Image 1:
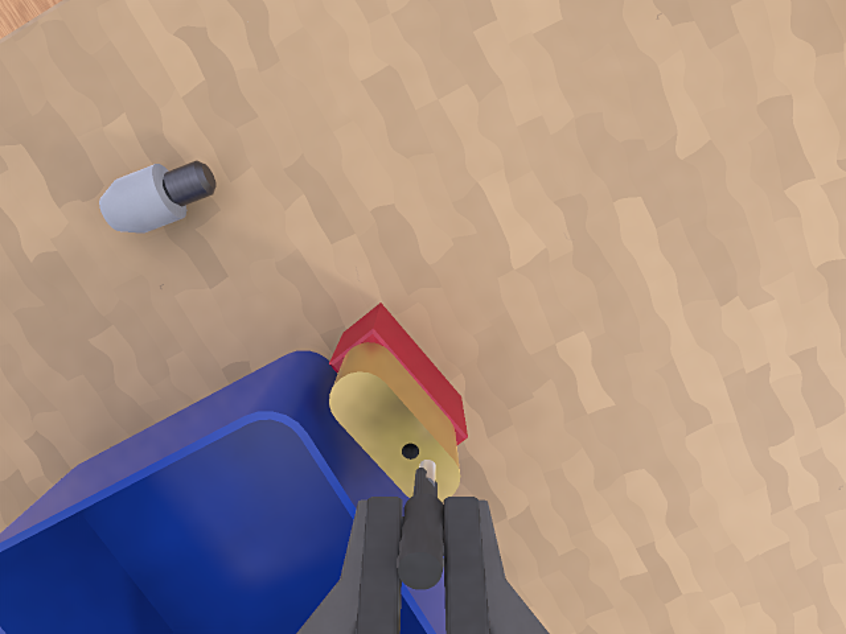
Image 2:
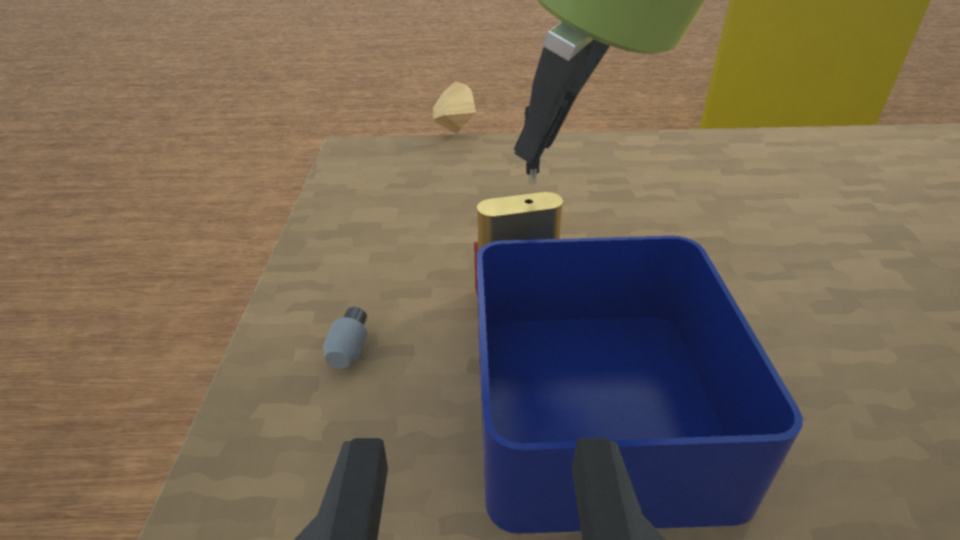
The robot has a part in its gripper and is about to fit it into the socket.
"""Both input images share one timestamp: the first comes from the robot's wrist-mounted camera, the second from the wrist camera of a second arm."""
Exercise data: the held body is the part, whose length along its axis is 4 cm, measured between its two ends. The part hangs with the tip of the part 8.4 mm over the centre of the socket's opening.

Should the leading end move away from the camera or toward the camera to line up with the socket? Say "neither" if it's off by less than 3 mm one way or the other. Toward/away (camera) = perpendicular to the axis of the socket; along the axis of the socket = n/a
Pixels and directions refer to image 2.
toward
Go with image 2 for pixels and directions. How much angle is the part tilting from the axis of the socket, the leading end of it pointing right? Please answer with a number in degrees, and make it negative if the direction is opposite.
1
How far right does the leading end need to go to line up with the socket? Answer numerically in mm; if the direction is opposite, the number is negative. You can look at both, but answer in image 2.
-1.5
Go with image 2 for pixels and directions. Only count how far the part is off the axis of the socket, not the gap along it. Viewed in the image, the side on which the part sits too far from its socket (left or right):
Right
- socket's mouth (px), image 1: (410, 451)
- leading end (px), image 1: (427, 466)
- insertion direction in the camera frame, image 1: [0.00, -0.26, 0.97]
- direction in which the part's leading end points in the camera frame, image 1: [0.04, -0.25, 0.97]
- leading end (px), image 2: (532, 183)
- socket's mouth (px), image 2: (528, 201)
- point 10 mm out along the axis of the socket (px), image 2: (529, 184)
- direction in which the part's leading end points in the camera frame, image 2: [0.04, 0.77, 0.64]
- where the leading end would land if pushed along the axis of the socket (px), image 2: (531, 197)
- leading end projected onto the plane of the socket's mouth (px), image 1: (427, 450)
